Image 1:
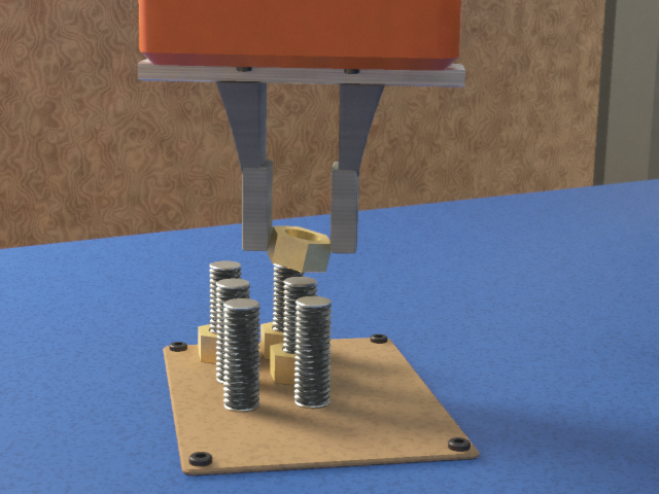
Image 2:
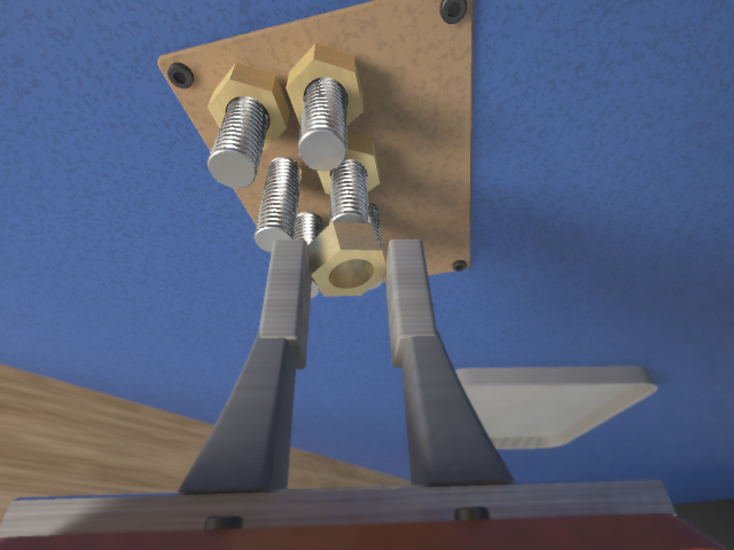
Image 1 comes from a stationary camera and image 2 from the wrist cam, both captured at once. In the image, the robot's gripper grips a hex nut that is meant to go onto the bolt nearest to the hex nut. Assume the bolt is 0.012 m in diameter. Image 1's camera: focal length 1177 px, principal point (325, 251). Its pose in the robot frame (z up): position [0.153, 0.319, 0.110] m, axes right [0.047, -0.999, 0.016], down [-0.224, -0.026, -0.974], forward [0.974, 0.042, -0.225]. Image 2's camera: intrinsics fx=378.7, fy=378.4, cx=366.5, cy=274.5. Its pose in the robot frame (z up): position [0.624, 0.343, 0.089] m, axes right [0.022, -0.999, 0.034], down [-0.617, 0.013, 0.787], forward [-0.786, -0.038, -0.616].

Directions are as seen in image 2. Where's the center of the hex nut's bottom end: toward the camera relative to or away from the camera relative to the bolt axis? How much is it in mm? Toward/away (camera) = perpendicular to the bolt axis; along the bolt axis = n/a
1.2 mm away
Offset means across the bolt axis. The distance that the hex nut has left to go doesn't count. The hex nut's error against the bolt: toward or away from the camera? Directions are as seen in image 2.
Away
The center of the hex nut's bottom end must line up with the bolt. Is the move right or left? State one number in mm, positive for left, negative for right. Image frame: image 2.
-1.5
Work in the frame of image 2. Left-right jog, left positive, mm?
-1.5 mm
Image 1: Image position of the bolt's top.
(300, 280)
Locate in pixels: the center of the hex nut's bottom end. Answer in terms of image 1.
(296, 263)
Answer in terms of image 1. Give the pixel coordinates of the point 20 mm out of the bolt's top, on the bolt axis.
(301, 223)
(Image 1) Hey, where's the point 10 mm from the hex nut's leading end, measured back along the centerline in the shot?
(302, 235)
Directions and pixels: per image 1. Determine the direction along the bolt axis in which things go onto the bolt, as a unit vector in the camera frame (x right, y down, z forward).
[-0.02, 0.97, 0.22]
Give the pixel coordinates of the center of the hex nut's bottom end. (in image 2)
(343, 247)
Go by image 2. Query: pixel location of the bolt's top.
(349, 228)
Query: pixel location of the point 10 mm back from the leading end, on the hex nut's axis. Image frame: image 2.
(351, 273)
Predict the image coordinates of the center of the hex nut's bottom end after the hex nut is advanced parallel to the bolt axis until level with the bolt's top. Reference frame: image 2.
(343, 230)
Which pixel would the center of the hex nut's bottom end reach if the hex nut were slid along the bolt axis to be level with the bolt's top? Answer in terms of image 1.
(295, 281)
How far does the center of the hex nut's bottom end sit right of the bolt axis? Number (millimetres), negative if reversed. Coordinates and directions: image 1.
-1.6
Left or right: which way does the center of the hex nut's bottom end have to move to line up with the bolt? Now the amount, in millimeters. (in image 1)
1.6 mm right
